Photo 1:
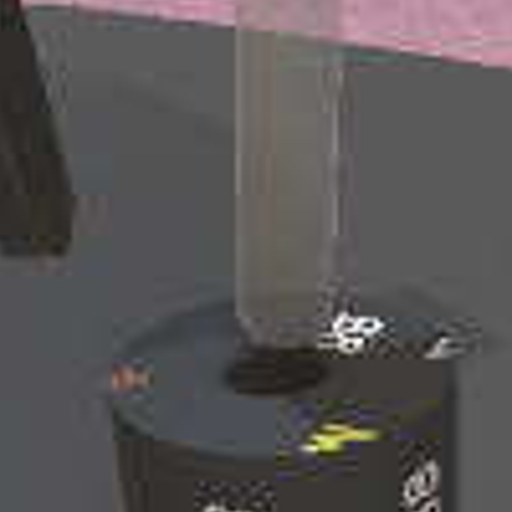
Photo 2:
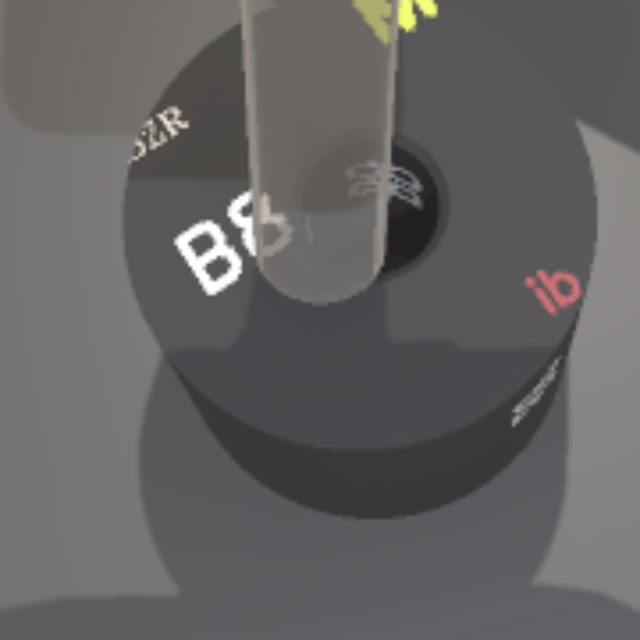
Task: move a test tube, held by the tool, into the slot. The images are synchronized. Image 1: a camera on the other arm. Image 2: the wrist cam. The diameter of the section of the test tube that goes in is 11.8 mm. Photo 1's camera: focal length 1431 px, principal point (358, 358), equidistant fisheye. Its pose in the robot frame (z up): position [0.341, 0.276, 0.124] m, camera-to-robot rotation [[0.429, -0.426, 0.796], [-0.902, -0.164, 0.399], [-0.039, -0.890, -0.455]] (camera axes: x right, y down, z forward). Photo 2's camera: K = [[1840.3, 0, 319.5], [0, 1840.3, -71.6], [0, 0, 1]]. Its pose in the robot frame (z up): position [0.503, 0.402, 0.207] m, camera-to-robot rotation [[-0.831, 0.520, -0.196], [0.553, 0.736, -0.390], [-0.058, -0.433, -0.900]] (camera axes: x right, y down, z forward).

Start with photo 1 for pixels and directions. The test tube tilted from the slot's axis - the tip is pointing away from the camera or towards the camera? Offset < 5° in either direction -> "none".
away

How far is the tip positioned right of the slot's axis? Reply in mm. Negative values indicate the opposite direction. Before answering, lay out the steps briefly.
Tip at (285, 321), slot at (275, 368)
Gap along the axis ≈ 3.2 mm
Pushed straight in, it lands at (286, 343)
Its miss has a component of 13.3 px right
Scale that way ≈ 7.87 px/mm
Offset = 13.3 / 7.87 = 1.7 mm
Answer: 1.7

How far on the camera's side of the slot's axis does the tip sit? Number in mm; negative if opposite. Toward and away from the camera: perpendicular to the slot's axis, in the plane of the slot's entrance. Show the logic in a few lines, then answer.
Photo 1: tip at (285, 321), slot at (275, 368)
Photo 2: tip at (320, 249), slot at (370, 203)
Let g be the gap along the axis, d the offset away from photo 1's camera, and s the offset to the right in photo 1
s ≈ 1.7 mm
In photo 1 it looks 5.9 mm out along the axis: 0.89 g + 0.46 d = 5.9
In photo 2 it looks -3.6 mm out along the axis: 0.3 g - 0.81 d + 0.5 s = -3.6
Solving: g = 3.2 mm, d = 6.7 mm
Answer: -6.7

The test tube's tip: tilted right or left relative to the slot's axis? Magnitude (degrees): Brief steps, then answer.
Tip at (285, 321)
30 mm back along its center line: (286, 120)
If it were straight, that would be at (270, 96)
The difference has a component of 14.2 px right
At about 8.5 px/mm, that's 14.2 / 8.5 = 1.7 mm
Its rear end leans asin(1.7 / 30) = 3° that way, so its tip points left
Answer: 3° left
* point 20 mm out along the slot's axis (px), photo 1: (264, 219)
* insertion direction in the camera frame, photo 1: [0.04, 0.89, 0.45]
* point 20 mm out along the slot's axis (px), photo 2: (361, 132)
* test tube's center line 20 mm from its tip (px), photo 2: (320, 126)
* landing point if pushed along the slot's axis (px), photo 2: (322, 259)
